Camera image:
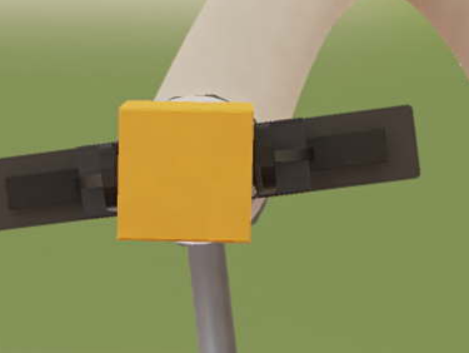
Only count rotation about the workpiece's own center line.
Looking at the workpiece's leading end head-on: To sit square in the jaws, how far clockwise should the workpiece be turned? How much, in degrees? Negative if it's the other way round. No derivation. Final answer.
-8
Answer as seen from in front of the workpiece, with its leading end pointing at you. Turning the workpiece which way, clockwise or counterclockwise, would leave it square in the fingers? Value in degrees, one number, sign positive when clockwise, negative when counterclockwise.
-8
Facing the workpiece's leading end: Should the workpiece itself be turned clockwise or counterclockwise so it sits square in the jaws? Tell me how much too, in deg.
8° counterclockwise
